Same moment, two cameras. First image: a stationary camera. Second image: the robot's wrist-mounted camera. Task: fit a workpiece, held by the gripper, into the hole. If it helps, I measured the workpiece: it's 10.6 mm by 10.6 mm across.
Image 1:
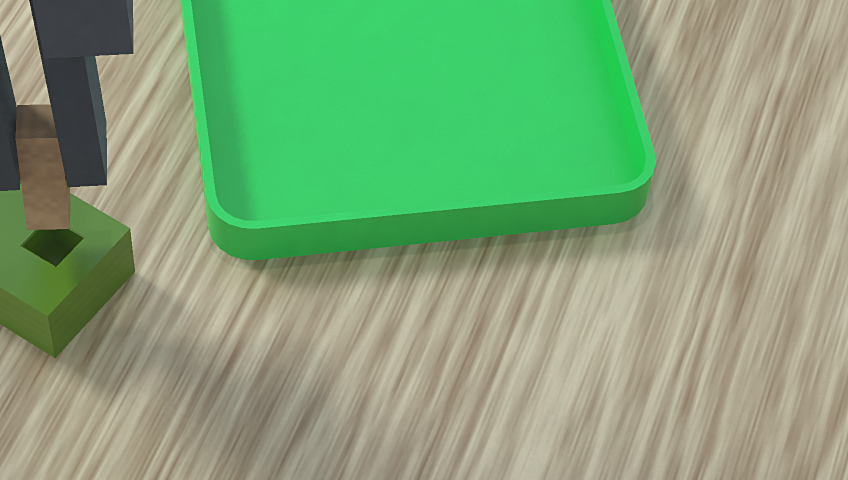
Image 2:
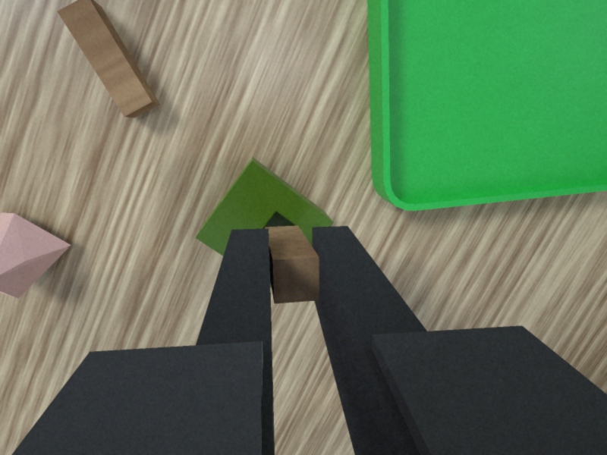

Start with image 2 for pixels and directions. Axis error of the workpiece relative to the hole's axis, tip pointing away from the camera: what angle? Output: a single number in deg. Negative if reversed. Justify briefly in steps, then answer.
If it were straight, the workpiece would be seen about 18° from end-on
It's seen about 16° from end-on
Its back end leans 18 - 16 = 2° nearer to the camera, so its tip points further from the camera
=> 2

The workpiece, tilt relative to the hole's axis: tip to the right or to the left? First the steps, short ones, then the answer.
Tip at (282, 242)
30 mm back along its center line: (294, 273)
If it were straight, that would be at (290, 278)
The difference has a component of 4.5 px to the right
At about 4.14 px/mm, that's 4.5 / 4.14 = 1.1 mm
Its back end leans asin(1.1 / 30) = 2° that way, so its tip points to the left
=> left
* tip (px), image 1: (48, 212)
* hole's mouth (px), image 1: (53, 241)
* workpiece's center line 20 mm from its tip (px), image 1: (43, 161)
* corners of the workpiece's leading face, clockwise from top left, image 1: (28, 197), (70, 196), (69, 228), (26, 229)
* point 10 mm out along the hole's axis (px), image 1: (49, 218)
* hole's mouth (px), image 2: (279, 232)
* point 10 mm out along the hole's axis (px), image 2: (281, 240)
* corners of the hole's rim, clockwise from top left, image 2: (276, 211), (301, 229), (282, 253), (257, 236)
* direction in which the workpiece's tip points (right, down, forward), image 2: [-0.15, -0.21, 0.96]
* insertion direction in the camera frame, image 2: [-0.12, -0.25, 0.96]
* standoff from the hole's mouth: 12.1 mm
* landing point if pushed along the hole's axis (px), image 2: (279, 232)
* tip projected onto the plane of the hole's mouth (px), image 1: (53, 240)

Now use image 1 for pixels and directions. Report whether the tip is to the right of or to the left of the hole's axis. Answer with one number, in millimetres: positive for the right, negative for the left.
0.1

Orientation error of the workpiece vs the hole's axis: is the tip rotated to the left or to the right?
left
